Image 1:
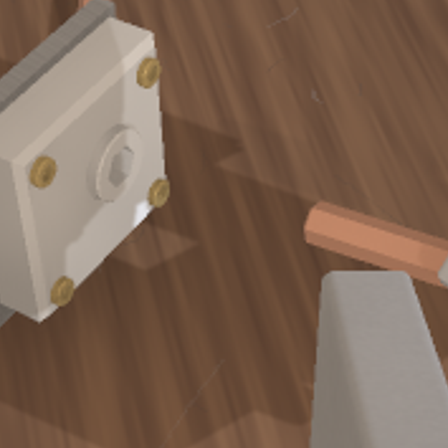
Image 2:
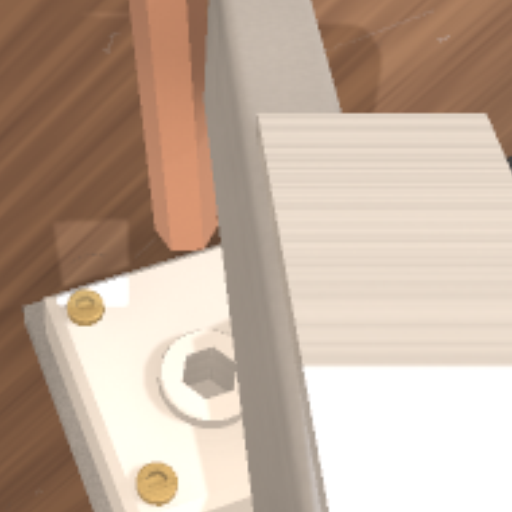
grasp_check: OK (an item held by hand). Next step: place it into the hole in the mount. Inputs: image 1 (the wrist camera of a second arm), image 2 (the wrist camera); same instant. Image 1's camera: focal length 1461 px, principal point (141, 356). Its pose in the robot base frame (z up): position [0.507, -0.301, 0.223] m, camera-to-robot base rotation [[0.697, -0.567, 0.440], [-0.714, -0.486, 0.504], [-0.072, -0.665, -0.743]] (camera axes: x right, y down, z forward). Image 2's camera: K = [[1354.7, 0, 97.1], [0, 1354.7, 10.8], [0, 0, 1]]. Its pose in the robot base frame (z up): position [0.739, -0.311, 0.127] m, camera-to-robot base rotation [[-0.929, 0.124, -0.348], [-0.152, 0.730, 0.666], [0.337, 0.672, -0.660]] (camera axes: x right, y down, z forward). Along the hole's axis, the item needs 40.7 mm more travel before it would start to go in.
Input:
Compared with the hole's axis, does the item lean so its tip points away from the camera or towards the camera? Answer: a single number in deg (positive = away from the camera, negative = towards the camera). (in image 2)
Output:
2.3
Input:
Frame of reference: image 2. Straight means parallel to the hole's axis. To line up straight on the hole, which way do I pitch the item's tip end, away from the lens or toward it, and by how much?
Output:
Toward the lens, 2.3°
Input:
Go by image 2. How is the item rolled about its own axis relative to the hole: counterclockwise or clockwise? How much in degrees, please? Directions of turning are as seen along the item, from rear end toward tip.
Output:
19.7° clockwise
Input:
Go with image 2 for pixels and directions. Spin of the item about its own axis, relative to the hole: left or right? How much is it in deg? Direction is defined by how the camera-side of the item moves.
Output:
19.7° left
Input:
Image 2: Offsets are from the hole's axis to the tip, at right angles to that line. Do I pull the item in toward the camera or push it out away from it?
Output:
Push it out away from the camera, 2.4 mm.
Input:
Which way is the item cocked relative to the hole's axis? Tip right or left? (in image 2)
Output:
right
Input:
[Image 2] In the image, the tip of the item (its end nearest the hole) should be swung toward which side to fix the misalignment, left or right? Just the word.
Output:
left
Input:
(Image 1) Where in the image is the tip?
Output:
(311, 220)
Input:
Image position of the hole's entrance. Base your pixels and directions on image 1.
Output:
(121, 166)
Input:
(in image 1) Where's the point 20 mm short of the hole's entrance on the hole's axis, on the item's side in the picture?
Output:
(204, 200)
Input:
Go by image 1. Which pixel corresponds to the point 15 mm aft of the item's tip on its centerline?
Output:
(384, 244)
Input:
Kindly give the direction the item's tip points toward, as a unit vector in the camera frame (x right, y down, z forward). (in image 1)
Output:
[-0.87, -0.33, 0.37]
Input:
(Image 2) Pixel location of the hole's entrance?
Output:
(209, 372)
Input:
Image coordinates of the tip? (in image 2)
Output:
(186, 229)
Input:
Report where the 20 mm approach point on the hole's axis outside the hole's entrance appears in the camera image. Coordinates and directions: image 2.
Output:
(217, 302)
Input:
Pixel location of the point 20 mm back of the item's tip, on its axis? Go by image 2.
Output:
(178, 138)
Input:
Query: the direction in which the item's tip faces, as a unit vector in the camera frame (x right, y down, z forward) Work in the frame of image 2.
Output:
[0.10, 0.68, 0.73]
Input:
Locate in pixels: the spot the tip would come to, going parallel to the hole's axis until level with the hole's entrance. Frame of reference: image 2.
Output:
(174, 382)
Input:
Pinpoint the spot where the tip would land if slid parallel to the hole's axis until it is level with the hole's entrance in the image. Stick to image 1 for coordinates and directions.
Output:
(138, 151)
